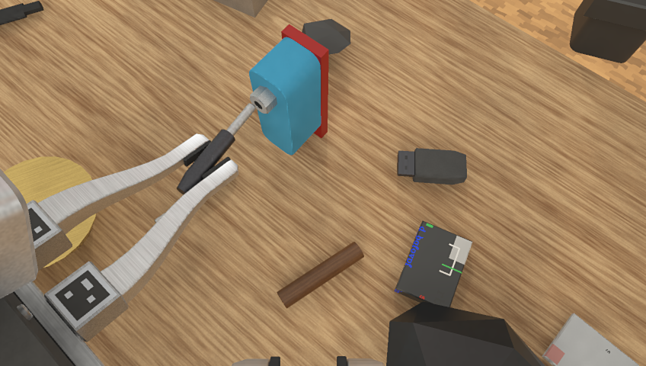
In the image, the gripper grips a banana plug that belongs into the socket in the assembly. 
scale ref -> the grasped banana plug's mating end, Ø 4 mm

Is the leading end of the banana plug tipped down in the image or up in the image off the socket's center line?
up

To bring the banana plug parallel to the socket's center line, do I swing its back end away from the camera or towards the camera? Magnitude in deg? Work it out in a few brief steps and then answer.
Leading end at [252, 105]
30 mm back along its center line: [210, 156]
If it were straight, that would be at [203, 153]
The difference has a component of 2.0 px towards the camera
At about 0.47 px/mm, that's 2.0 / 0.47 = 4.3 mm
Its back end leans asin(4.3 / 30) = 8° that way, so its leading end points away from the camera
=> away, 8°
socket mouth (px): [258, 105]
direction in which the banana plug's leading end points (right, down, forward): [0.51, -0.75, 0.42]
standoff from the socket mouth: 2.6 mm
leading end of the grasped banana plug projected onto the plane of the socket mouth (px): [256, 101]
